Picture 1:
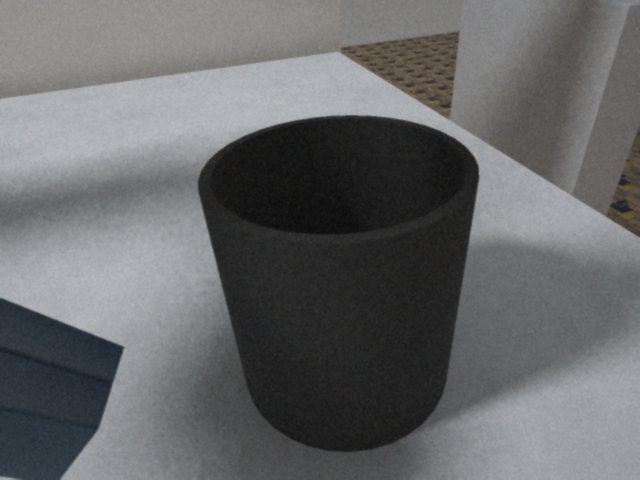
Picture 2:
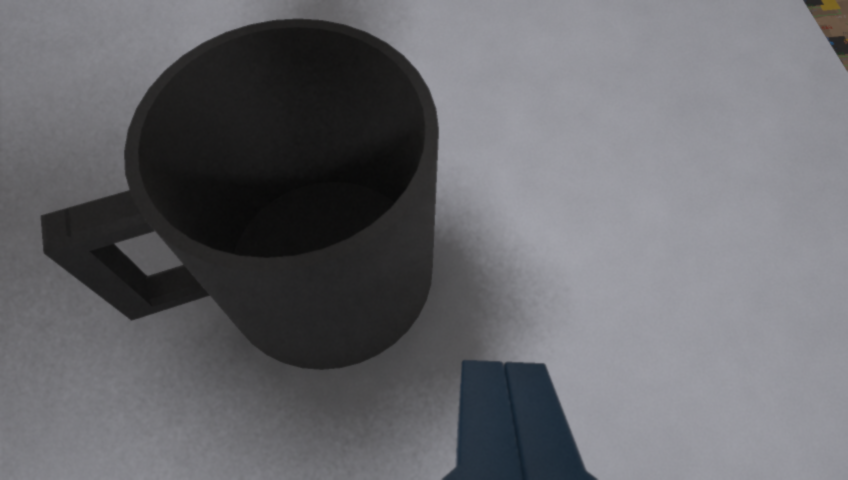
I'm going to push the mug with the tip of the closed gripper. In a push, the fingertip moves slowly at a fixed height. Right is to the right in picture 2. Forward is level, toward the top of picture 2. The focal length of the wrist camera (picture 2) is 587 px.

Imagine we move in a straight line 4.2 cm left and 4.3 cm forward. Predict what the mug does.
It slides along with almost no turn.

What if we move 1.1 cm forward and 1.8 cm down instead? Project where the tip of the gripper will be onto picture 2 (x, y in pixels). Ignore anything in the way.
(490, 374)

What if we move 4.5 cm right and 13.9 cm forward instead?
(604, 2)
